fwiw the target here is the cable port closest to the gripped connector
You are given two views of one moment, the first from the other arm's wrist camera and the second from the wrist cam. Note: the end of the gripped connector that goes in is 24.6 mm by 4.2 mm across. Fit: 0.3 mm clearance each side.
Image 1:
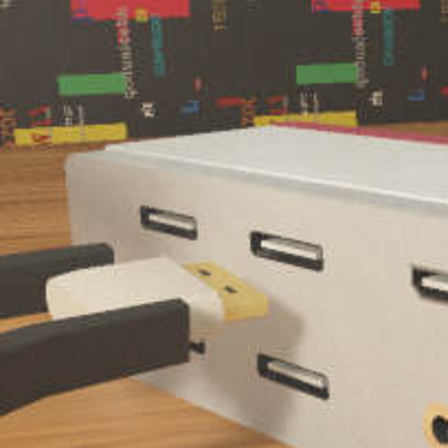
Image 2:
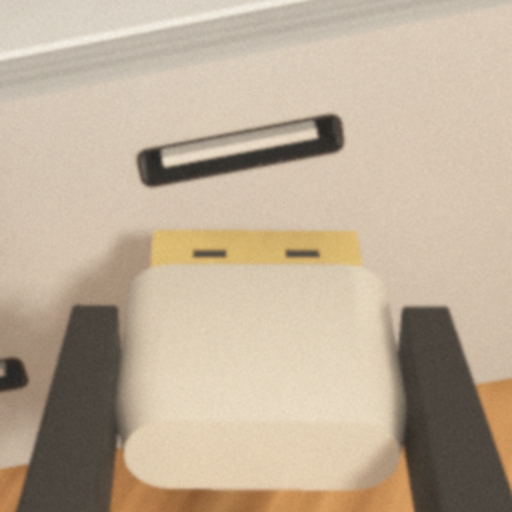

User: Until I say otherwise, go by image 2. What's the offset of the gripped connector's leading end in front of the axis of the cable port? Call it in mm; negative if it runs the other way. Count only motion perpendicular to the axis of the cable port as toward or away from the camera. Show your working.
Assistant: Image 2: leading end at (254, 243), cable port at (240, 151)
Image 1: leading end at (238, 286), cable port at (285, 250)
Let g be the gap along the axis, d the offset away from image 2's camera, and s the offset to the right in image 2
s ≈ -0.6 mm
In image 2 it looks 11.3 mm out along the axis: 0.51 g + 0.86 d = 11.3
In image 1 it looks 11.2 mm out along the axis: 0.81 g + 0.14 d - 0.56 s = 11.2
Solving: g = 12.4 mm, d = 5.8 mm
Answer: -5.8
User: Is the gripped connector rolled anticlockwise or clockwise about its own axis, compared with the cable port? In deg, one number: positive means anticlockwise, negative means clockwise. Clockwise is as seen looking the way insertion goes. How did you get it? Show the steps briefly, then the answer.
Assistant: Across its leading end, its midline runs from (153, 243) to (357, 243)
Matched to the cable port, that would run from (154, 256) to (357, 229)
So it's rolled about 9° clockwise
Answer: -9
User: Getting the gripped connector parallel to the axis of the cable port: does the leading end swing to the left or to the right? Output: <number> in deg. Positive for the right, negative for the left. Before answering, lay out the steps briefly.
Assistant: Leading end at (254, 243)
30 mm back along its center line: (259, 407)
If it were straight, that would be at (288, 406)
The difference has a component of 27.9 px to the left
At about 9.84 px/mm, that's 27.9 / 9.84 = 2.8 mm
Its back end leans asin(2.8 / 30) = 5° that way, so its leading end points to the right
Answer: -5
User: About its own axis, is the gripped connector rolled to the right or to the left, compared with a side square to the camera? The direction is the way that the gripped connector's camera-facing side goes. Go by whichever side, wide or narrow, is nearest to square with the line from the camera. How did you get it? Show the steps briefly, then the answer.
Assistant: Across its leading end, its midline runs from (153, 243) to (357, 243)
Square to the camera, that would run from (153, 246) to (357, 240)
So it's rolled about 2° to the right
Answer: right
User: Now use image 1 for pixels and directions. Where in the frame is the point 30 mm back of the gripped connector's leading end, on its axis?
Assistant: (106, 310)
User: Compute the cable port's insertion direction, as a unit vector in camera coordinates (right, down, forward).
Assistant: [0.75, -0.19, 0.64]
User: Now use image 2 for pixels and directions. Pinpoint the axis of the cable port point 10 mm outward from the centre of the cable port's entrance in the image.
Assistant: (249, 192)
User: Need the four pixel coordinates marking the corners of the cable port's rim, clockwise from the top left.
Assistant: (138, 153), (337, 115), (341, 148), (145, 185)
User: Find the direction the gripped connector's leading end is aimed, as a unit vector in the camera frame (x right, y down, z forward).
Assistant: [0.04, -0.56, 0.83]
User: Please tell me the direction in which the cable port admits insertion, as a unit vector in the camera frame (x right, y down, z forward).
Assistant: [-0.05, -0.56, 0.83]
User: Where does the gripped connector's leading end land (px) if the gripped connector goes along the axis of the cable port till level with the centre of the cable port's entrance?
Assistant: (244, 190)
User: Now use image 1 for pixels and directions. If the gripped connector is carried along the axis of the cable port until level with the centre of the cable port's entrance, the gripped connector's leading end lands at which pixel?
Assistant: (285, 276)
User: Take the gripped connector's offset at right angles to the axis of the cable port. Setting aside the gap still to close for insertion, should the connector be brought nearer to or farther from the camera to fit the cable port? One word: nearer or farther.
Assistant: nearer
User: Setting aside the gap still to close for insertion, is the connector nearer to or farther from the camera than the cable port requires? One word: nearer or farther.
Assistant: farther
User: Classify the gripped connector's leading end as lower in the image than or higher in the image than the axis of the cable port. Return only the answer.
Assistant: lower
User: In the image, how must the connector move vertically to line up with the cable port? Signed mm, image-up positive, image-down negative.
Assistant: +5.5 mm
